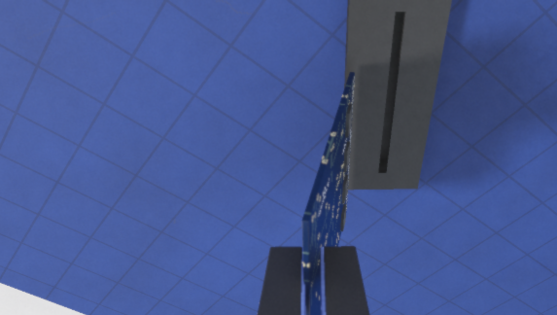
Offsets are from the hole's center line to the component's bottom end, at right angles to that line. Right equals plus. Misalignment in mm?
-16.4 mm

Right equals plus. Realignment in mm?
16.4 mm

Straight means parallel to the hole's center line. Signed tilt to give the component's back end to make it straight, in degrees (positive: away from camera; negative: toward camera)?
+3°

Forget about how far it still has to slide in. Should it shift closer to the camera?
Yes

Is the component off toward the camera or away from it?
away

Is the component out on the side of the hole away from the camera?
Yes

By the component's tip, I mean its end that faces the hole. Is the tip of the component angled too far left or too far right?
Too far right

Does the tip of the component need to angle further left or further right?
Further left

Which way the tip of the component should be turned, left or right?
It should be turned to the left.
